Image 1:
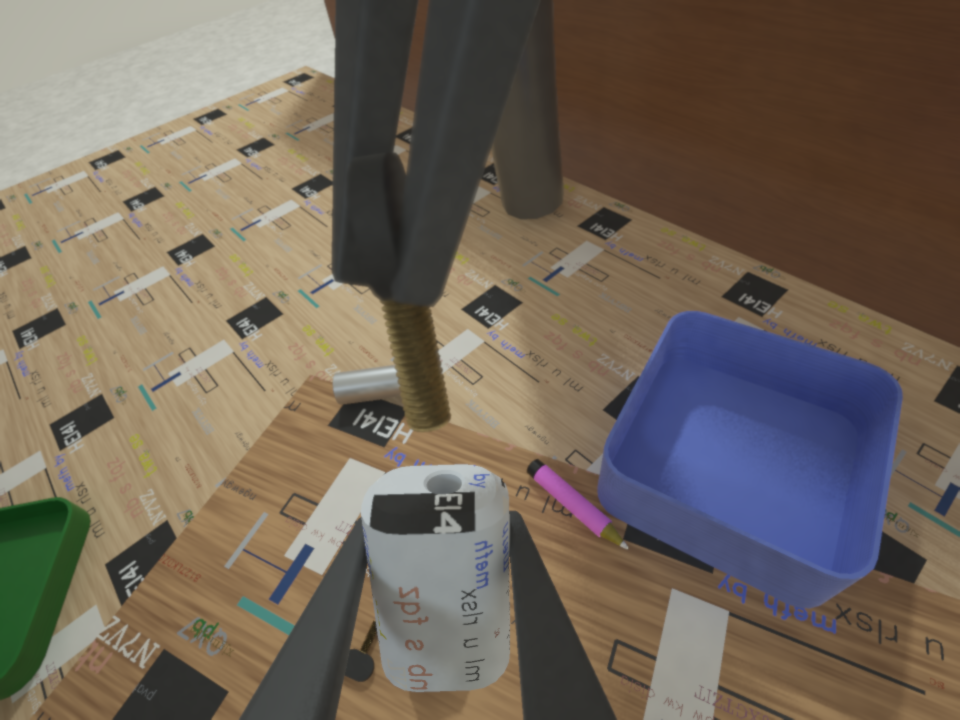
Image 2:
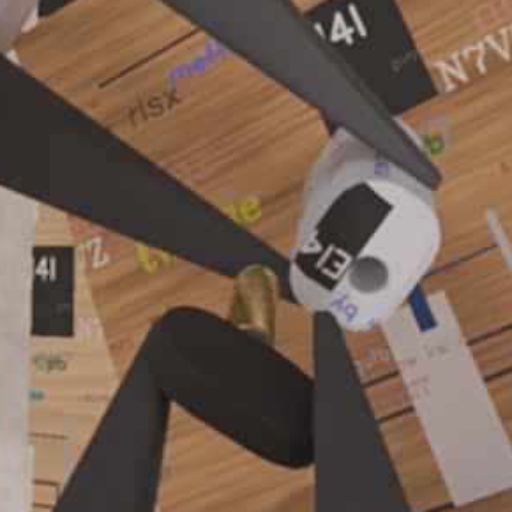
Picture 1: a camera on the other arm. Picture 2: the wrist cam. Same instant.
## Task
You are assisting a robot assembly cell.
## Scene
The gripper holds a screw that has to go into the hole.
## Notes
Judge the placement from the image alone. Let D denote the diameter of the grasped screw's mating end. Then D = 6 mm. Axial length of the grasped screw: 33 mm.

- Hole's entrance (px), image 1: (444, 481)
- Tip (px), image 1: (429, 421)
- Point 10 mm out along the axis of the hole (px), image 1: (441, 433)
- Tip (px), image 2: (257, 286)
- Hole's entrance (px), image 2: (367, 276)
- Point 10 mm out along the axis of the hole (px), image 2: (368, 309)
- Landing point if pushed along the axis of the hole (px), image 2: (273, 217)
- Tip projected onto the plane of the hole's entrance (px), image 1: (439, 551)

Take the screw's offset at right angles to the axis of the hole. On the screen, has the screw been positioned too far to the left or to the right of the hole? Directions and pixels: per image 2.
It has been positioned too far to the left.

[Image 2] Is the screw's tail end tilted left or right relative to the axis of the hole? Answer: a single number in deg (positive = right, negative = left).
2.6

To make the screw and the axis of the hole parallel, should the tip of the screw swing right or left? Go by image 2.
Right

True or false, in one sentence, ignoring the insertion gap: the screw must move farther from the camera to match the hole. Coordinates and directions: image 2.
True, it must move farther from the camera.

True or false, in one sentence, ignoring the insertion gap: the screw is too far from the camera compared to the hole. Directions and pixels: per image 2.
False, it is not too far from the camera.

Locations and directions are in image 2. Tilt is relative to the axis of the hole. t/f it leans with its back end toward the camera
true

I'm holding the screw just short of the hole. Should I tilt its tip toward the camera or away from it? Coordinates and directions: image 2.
Toward the camera.

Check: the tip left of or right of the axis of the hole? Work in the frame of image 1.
Left
